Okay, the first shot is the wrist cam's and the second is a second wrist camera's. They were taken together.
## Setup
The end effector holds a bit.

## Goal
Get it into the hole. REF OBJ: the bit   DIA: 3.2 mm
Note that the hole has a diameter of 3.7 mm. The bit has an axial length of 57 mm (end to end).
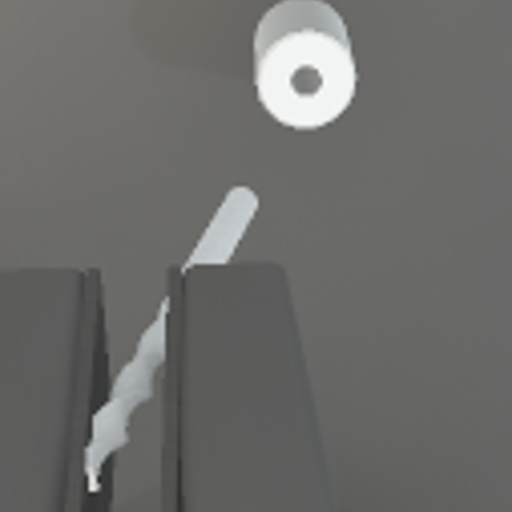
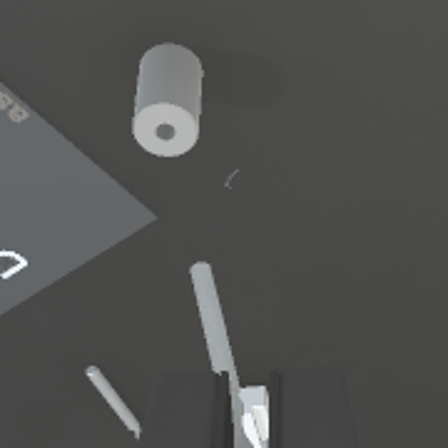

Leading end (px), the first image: (242, 201)
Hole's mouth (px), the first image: (306, 81)
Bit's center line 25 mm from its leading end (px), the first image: (185, 300)
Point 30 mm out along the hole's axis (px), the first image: (318, 163)
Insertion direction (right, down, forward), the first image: [0.04, -0.43, 0.90]
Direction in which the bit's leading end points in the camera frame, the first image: [0.25, -0.44, 0.86]
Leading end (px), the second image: (200, 268)
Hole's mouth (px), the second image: (165, 132)
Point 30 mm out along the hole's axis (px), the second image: (154, 255)
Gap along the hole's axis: 35.1 mm
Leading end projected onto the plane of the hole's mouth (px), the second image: (208, 121)
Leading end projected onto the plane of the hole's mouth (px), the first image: (240, 100)

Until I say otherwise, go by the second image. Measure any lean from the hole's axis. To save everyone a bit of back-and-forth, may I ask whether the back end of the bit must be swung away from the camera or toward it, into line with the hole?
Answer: Away

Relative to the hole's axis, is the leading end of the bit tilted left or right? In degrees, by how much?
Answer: 12° left

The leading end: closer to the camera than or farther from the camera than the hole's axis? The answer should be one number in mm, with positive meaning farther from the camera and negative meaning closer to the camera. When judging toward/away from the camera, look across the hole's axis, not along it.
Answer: -3.3

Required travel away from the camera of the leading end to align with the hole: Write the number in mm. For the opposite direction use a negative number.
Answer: 3.3

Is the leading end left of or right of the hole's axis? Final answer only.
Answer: Right

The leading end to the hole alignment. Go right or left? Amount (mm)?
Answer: 7.4 mm left
